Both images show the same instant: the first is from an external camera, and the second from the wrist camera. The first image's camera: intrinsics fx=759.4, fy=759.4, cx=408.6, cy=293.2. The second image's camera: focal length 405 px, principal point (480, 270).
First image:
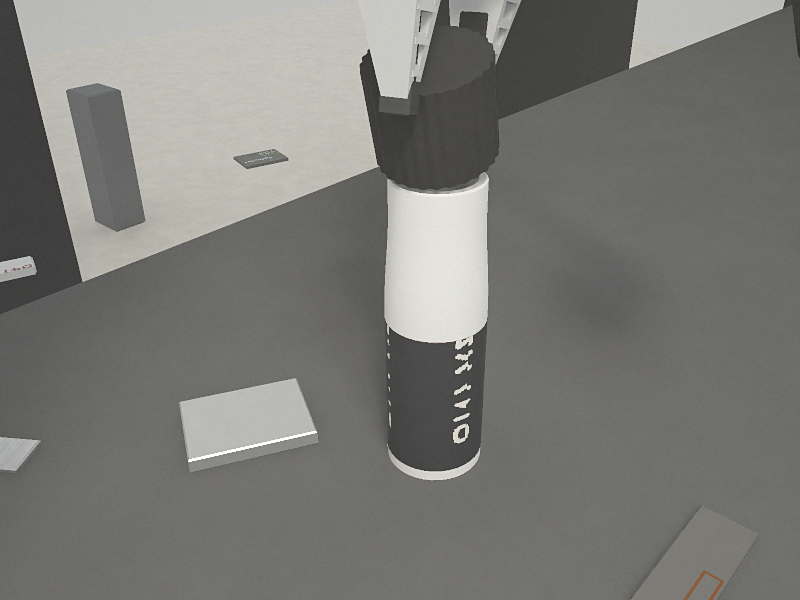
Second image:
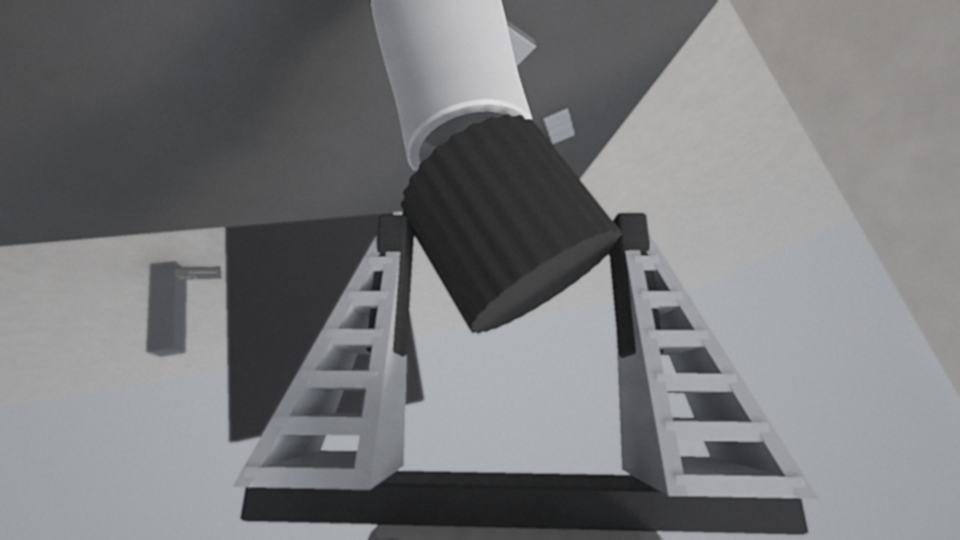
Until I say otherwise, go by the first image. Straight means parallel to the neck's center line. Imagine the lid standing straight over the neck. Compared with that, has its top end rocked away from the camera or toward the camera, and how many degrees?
Toward the camera, 16.9 degrees.

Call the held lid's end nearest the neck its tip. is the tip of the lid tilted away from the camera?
yes

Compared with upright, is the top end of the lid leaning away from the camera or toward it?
toward

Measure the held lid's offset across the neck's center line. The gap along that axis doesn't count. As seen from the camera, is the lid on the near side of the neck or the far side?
far

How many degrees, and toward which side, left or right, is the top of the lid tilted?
6.2 degrees, left

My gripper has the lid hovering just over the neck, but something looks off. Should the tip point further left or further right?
Further left.

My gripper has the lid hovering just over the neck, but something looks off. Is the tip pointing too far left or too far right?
Too far right.
